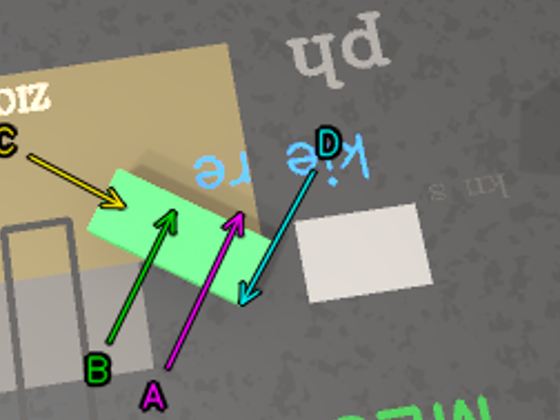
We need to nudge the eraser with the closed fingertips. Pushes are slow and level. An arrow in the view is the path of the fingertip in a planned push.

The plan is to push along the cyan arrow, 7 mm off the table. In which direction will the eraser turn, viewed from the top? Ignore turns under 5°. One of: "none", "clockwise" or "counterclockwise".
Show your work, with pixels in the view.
The push goes from [313, 171] to [242, 303].
In the view, it goes mostly down.
The center of mass is at [180, 238].
The push's line passes right of the center of mass.
Pushing down, right of the center of mass, turns it clockwise.
Answer: clockwise
